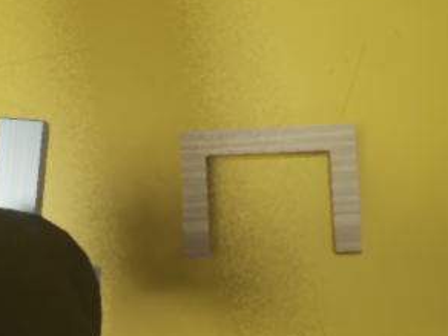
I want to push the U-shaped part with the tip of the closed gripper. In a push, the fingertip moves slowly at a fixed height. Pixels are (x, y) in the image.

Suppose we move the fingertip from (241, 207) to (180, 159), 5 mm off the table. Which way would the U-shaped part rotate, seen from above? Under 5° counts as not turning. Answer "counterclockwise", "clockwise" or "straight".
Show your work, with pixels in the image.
In the image, it goes mostly left.
The center of mass is at (268, 174).
The push's line passes below the center of mass.
Pushing left, below the center of mass, turns it clockwise.
Answer: clockwise
